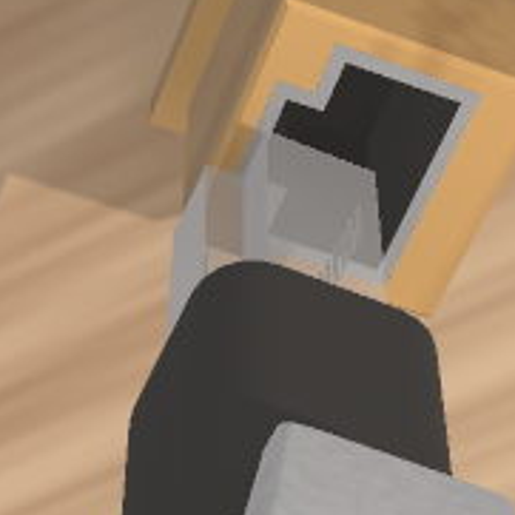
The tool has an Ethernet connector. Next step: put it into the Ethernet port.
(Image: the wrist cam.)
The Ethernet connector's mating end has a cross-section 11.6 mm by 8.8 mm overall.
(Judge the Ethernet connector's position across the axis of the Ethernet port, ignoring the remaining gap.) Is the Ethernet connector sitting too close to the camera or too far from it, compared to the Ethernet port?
Too far
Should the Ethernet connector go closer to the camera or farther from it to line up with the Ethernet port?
Closer
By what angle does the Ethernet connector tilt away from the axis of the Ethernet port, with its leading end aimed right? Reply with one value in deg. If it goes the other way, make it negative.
0
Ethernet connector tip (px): x=278, y=229
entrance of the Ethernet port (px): x=362, y=169
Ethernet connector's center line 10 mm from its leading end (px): x=280, y=330
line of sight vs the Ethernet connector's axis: 32°
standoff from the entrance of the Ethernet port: 1.8 mm
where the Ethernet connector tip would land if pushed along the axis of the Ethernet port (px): x=278, y=213
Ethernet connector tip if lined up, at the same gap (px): x=363, y=185
